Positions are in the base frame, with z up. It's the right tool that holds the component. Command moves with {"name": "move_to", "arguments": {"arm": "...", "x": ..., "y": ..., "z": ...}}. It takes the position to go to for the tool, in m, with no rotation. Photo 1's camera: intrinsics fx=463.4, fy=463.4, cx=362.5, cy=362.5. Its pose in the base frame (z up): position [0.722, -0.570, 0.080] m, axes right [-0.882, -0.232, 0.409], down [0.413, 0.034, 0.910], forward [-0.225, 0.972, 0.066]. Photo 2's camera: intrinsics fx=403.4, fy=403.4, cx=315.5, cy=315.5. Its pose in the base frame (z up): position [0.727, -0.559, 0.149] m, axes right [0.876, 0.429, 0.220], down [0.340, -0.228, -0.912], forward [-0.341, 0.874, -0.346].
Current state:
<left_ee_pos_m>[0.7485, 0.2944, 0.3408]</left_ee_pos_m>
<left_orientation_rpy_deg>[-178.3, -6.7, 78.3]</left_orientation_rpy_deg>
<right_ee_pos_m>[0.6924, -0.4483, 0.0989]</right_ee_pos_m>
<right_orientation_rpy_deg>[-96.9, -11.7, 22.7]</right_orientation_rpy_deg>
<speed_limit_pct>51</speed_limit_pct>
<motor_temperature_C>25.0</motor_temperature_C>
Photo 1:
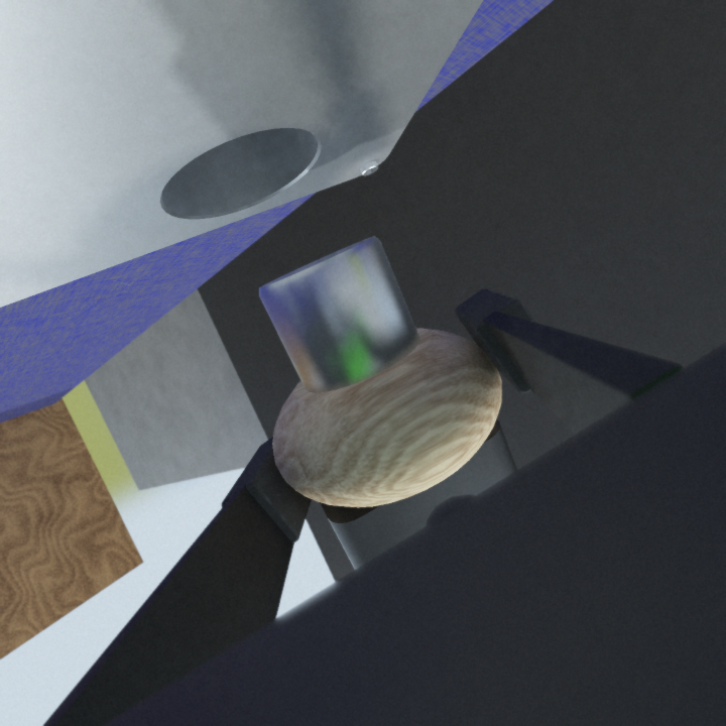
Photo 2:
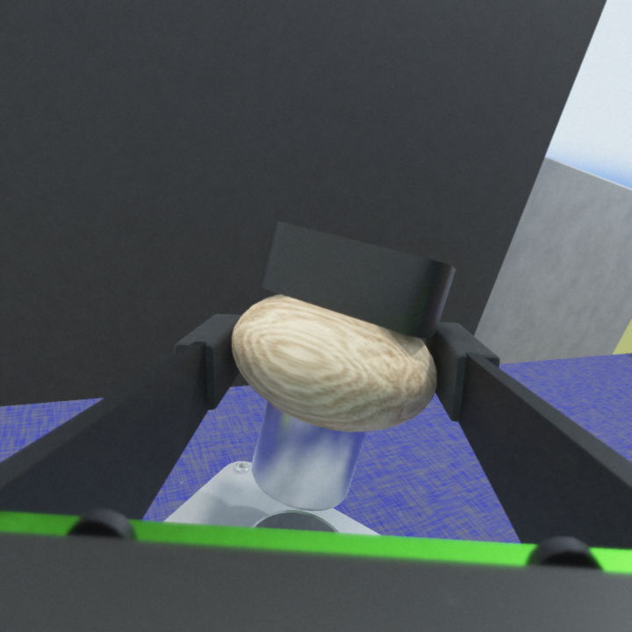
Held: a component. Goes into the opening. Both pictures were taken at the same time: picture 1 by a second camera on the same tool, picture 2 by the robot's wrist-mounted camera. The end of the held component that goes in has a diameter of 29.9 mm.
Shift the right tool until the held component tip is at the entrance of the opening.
{"name": "move_to", "arguments": {"arm": "right", "x": 0.7007, "y": -0.4552, "z": 0.0792}}
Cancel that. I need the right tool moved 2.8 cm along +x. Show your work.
Now at [0.6924, -0.4483, 0.0989]
Move by [0.0280, 0.0000, 0.0000]
x: 0.6924 + 0.0280 = 0.7204
y: -0.4483 + 0.0000 = -0.4483
z: 0.0989 + 0.0000 = 0.0989
Answer: {"name": "move_to", "arguments": {"arm": "right", "x": 0.7204, "y": -0.4483, "z": 0.0989}}
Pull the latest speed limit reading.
51%
